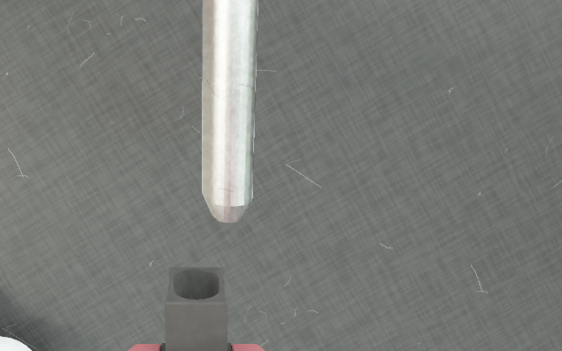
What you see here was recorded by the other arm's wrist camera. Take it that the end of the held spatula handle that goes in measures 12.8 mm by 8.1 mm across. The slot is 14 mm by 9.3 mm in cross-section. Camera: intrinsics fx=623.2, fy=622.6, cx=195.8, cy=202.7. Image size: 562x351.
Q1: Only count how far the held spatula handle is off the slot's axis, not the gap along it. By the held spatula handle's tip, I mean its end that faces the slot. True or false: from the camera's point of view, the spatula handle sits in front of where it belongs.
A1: True
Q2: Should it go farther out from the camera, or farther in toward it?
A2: Farther out from the camera, 1.8 mm.
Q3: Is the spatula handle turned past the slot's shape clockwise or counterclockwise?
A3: counterclockwise
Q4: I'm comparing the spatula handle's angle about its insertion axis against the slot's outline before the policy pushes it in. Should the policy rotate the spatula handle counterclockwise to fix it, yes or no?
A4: No.
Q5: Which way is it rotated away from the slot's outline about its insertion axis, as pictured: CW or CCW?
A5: CCW
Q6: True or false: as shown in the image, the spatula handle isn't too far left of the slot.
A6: True
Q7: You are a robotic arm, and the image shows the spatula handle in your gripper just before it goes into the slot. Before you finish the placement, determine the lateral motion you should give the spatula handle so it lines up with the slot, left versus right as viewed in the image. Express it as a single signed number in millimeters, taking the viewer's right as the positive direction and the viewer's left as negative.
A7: -5.8 mm
